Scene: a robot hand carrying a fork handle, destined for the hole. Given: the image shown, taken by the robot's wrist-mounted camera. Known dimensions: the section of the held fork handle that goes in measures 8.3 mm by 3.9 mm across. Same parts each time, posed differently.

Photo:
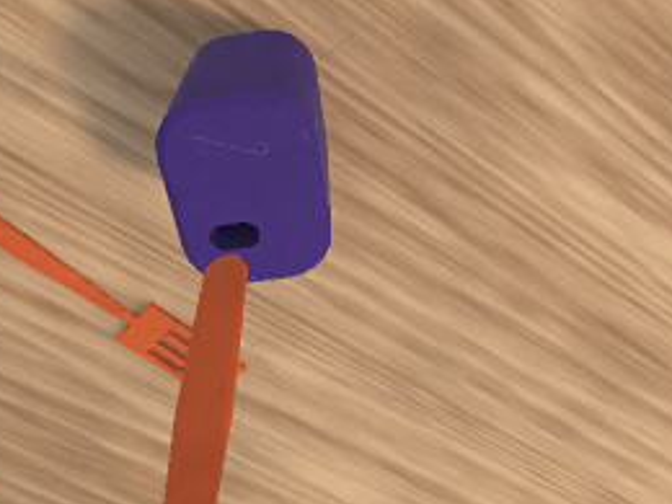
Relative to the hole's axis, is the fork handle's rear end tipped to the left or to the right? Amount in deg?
Right, 1.0°
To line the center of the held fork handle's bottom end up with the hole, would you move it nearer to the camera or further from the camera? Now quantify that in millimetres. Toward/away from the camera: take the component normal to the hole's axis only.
Further, 5.1 mm
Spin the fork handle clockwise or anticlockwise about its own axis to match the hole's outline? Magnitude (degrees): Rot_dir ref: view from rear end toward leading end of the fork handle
Clockwise, 5.7°
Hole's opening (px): [234, 236]
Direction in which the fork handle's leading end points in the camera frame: [0.00, -0.51, 0.86]

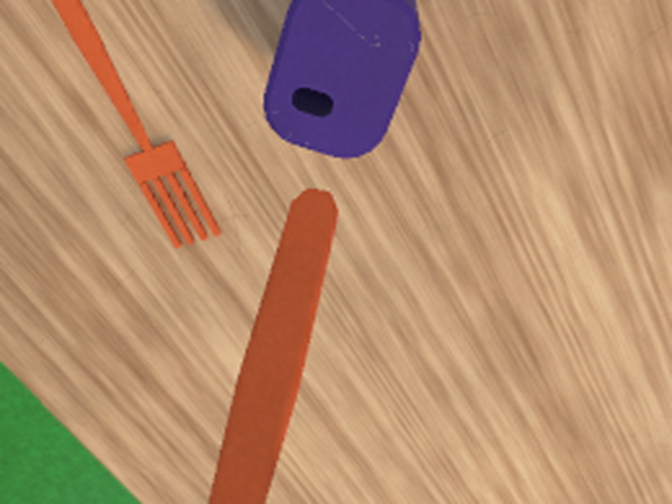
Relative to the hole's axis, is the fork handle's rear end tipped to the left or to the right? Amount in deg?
Left, 3.1°
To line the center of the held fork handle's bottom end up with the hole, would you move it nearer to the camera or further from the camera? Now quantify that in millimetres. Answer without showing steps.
Further, 7.4 mm
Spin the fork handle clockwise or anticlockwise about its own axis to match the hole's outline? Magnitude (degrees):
Clockwise, 9.6°
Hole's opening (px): [312, 102]
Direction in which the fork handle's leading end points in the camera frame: [0.19, -0.69, 0.70]

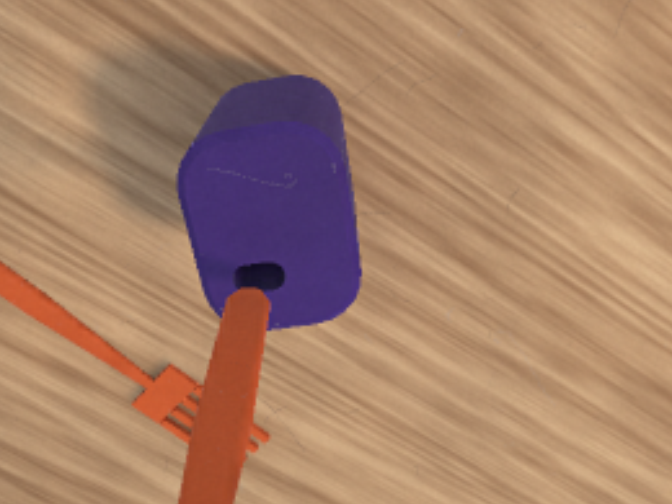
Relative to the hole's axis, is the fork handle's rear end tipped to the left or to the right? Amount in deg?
Left, 0.1°
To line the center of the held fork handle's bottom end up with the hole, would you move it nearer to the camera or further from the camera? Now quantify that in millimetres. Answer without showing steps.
Nearer, 0.4 mm
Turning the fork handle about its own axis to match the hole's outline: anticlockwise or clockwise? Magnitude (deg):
Anticlockwise, 13.0°
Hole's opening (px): [258, 277]
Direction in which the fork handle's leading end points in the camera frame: [0.05, -0.42, 0.91]

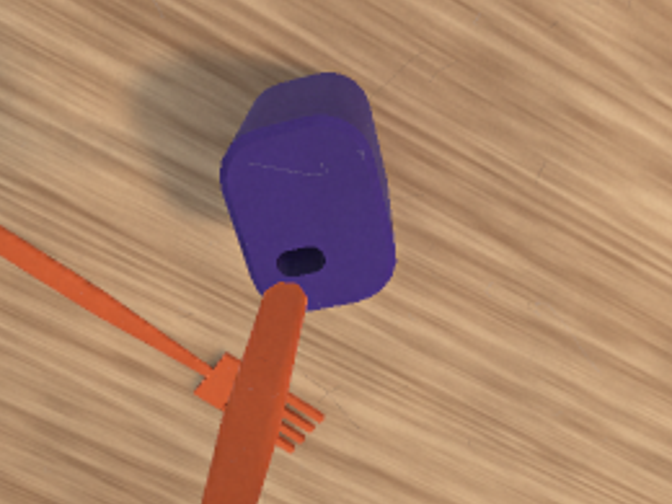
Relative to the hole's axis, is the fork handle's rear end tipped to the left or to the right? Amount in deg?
Left, 2.4°
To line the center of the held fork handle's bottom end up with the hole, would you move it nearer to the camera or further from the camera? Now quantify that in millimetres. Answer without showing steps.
Further, 3.4 mm
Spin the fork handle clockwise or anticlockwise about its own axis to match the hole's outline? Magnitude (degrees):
Anticlockwise, 18.7°
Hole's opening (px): [300, 261]
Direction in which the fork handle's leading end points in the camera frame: [0.13, -0.43, 0.89]
